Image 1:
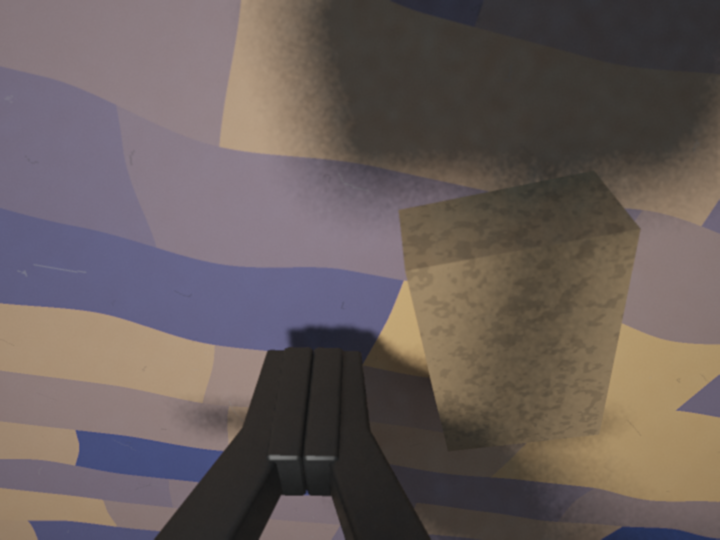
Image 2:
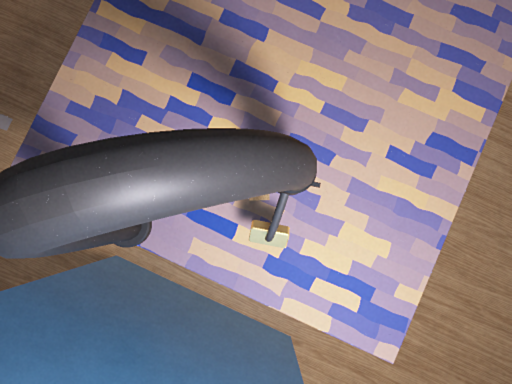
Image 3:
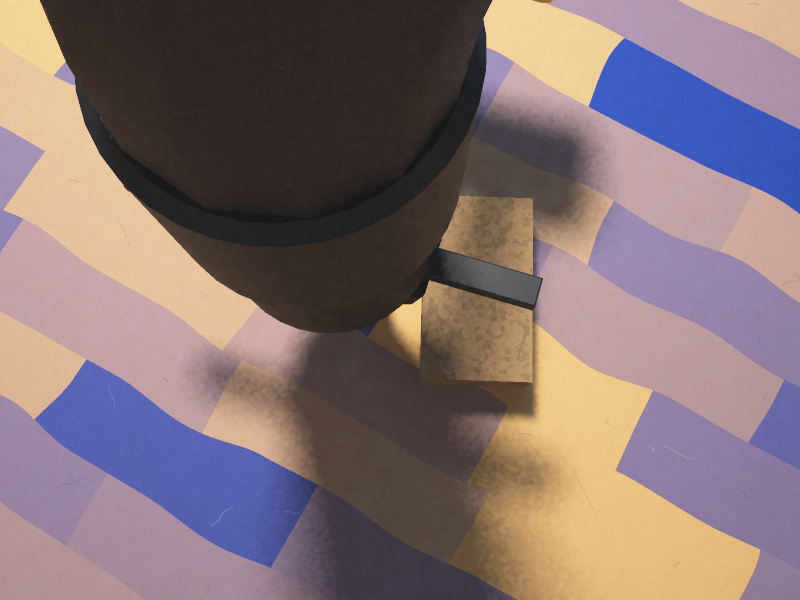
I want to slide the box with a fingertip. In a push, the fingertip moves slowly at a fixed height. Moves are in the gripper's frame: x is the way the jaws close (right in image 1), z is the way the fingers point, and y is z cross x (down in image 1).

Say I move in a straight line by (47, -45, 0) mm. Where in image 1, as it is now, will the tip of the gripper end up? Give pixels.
(552, 228)

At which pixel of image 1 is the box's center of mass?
(509, 333)

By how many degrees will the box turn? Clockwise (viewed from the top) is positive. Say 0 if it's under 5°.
47

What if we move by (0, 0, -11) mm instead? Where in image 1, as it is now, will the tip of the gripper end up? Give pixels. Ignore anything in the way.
(311, 406)

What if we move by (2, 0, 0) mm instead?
(323, 368)

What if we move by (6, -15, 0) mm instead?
(340, 329)

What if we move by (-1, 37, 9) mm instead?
(321, 414)
